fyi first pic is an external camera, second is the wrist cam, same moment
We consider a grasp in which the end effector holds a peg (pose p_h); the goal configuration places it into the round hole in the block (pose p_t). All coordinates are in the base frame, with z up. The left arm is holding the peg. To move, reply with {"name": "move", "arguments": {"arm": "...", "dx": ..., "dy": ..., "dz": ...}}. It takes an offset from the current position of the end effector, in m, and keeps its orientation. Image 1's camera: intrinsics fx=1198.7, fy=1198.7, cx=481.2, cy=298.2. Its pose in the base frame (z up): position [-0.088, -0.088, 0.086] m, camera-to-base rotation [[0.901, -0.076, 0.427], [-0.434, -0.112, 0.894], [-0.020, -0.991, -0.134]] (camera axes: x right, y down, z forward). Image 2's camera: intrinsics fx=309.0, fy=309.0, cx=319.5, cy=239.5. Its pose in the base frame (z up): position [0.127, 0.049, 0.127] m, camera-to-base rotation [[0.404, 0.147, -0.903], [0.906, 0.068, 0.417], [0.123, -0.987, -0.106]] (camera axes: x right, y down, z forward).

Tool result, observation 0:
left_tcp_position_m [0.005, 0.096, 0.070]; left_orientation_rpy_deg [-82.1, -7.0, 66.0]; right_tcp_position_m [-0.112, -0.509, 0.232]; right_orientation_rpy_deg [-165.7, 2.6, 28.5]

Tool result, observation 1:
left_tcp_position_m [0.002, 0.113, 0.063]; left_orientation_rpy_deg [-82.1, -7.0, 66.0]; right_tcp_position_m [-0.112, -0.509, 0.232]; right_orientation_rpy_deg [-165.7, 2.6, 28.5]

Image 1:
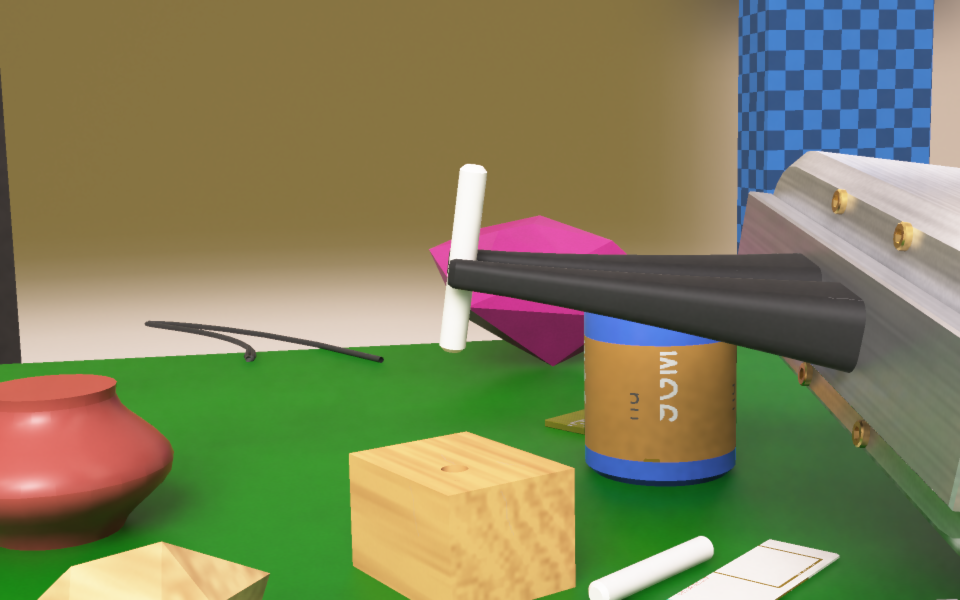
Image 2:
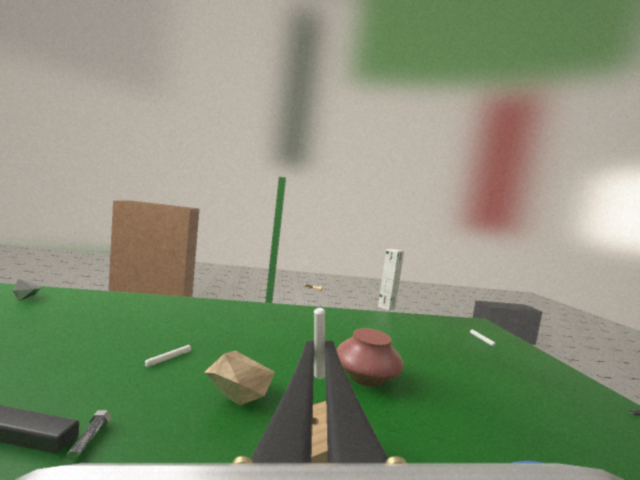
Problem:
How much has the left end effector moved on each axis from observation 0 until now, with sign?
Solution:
[-0.003, 0.017, -0.007]
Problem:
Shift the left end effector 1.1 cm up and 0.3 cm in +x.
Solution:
{"name": "move", "arguments": {"arm": "left", "dx": 0.003, "dy": 0.000, "dz": 0.011}}
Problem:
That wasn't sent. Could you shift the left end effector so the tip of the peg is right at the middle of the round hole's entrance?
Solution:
{"name": "move", "arguments": {"arm": "left", "dx": 0.000, "dy": 0.000, "dz": -0.023}}
